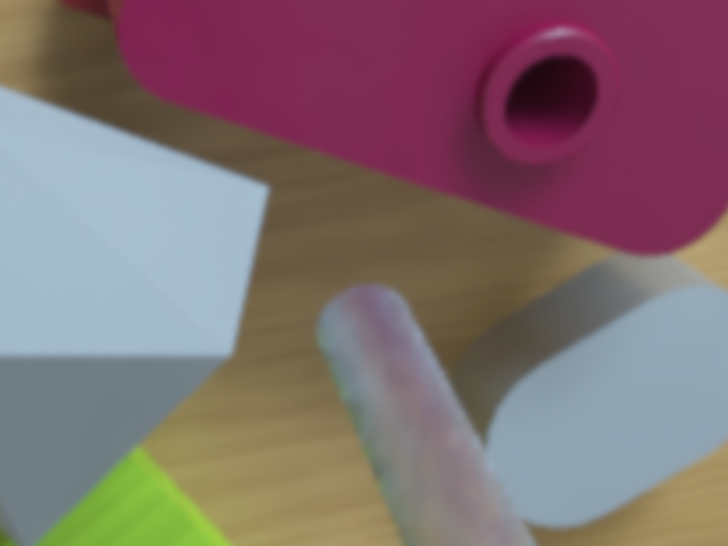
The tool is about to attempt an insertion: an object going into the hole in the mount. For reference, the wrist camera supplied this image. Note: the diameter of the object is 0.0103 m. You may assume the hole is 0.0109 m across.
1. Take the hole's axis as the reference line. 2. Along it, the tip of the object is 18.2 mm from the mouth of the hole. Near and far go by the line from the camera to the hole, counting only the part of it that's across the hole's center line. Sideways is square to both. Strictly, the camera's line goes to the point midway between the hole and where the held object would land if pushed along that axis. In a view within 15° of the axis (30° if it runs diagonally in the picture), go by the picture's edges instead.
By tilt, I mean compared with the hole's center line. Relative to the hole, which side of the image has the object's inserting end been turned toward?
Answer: Left
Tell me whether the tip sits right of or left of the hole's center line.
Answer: left
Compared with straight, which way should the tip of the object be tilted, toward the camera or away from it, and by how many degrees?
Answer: Toward the camera, 2.4°
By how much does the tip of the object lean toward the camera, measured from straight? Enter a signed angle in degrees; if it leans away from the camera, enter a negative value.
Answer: -2.4°
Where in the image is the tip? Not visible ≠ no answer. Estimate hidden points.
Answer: (363, 327)
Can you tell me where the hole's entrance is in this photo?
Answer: (551, 101)
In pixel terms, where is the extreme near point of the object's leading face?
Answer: (340, 293)
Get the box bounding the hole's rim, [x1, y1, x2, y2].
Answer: [504, 53, 598, 146]
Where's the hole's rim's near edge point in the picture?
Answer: (532, 62)
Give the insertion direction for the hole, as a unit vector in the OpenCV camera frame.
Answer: [-0.11, -0.65, 0.75]
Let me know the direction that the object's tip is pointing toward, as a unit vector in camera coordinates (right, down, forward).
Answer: [-0.12, -0.61, 0.78]
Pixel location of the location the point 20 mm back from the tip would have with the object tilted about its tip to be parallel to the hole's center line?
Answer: (408, 433)
